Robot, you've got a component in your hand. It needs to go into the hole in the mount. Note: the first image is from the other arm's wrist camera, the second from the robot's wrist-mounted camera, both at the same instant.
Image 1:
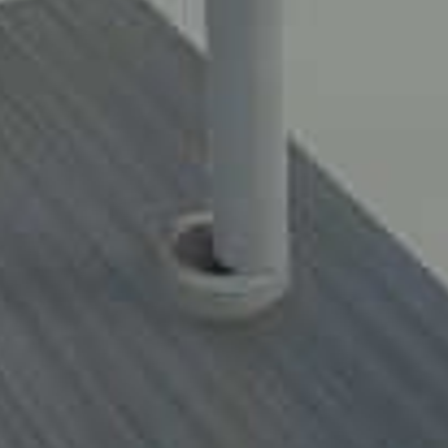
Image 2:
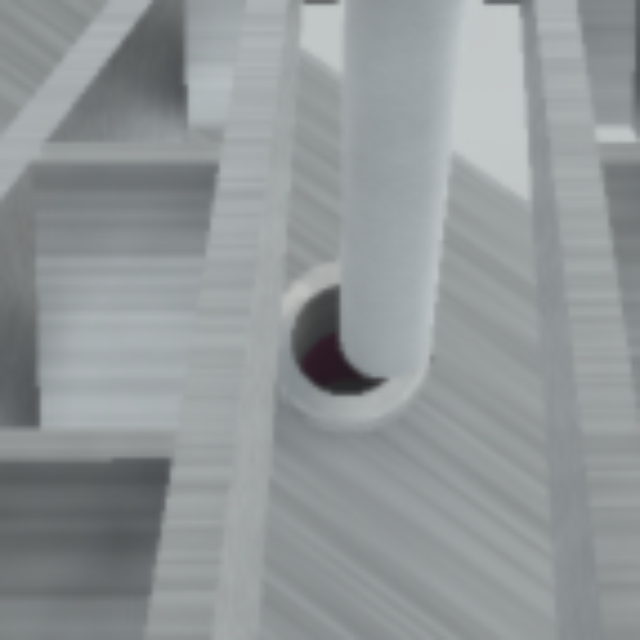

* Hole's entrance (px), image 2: (348, 339)
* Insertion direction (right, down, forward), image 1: [0.04, 0.86, 0.50]
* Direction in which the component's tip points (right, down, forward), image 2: [-0.05, 0.47, 0.88]
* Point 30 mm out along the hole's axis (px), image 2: (341, 227)
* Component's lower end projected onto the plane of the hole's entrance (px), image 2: (385, 334)
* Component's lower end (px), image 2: (385, 333)
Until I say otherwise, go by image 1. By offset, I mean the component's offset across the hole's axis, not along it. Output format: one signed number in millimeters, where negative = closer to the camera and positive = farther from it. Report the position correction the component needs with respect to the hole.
1.1
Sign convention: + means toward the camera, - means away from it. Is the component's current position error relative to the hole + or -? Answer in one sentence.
The error is +.
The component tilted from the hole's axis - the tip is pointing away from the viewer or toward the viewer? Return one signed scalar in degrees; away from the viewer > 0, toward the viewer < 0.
1.2
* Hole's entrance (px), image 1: (220, 247)
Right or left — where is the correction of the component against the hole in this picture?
Left
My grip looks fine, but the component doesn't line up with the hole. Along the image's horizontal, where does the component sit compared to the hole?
To the right of it.
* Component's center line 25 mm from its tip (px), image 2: (391, 245)
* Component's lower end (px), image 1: (250, 248)
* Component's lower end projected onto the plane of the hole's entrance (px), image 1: (250, 252)
